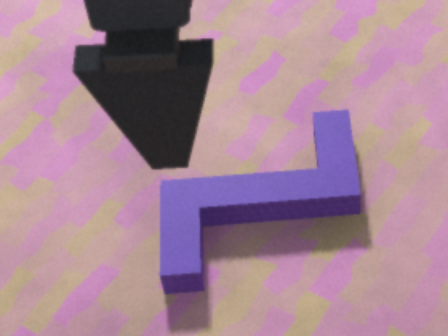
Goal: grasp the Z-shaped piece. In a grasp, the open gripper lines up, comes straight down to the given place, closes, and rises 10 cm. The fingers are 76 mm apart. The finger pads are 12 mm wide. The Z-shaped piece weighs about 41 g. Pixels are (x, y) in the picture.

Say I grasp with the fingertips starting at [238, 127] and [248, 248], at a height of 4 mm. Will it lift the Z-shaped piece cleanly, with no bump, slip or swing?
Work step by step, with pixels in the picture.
Way in: clear.
The fingers overlap it by 11 mm from their tips.
Width at the pads: 17 mm
Once gripped, the pads press on it head-on.
Weight: about 41 g
Center of mass: [261, 197], 8 mm horizontally from the middle of where it's gripped
The pads can hold that.
Answer: Yes.
